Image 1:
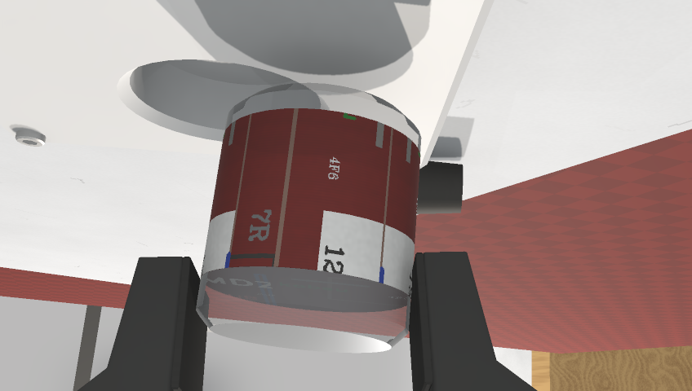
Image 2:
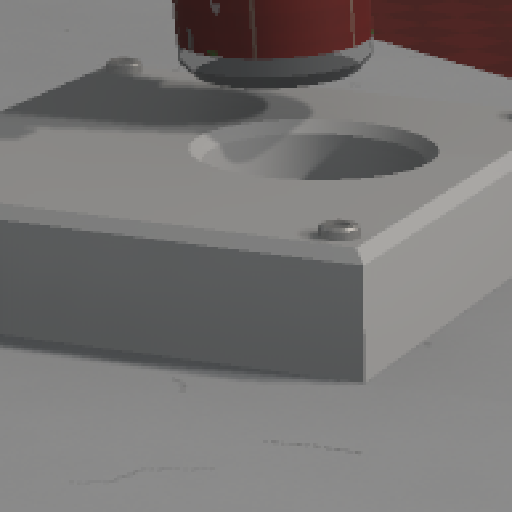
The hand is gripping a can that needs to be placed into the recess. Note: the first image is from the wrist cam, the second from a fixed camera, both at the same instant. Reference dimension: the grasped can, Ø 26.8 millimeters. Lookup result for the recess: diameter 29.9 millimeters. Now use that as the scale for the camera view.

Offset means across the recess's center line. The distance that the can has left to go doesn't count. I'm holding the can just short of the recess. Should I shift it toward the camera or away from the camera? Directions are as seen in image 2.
I should shift it toward the camera.

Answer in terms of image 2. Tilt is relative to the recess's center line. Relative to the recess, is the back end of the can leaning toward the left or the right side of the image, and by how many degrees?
Toward the left side, 3.2 degrees

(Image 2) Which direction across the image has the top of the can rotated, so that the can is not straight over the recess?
Left

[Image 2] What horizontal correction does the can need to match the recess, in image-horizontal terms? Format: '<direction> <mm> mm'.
right 4.9 mm

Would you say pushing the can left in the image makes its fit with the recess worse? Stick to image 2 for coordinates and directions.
Yes

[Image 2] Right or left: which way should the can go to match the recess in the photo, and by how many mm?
Right, 4.9 mm
